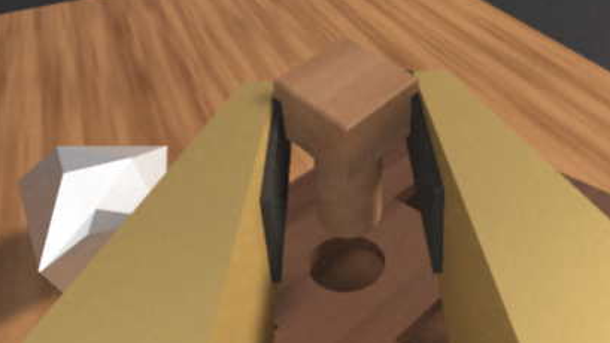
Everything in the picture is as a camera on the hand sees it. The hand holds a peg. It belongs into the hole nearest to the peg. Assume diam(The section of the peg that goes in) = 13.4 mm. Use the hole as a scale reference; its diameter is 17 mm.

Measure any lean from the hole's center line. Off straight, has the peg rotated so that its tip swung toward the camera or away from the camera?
Away from the camera

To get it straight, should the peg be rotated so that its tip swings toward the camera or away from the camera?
Toward the camera

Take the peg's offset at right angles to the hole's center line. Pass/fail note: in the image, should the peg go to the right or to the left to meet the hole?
To the left

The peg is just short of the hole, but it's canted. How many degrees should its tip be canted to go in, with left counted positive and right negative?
-2°

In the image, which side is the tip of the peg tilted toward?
Left

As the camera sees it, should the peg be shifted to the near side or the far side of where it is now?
the near side

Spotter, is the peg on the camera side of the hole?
No

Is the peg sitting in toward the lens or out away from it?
out
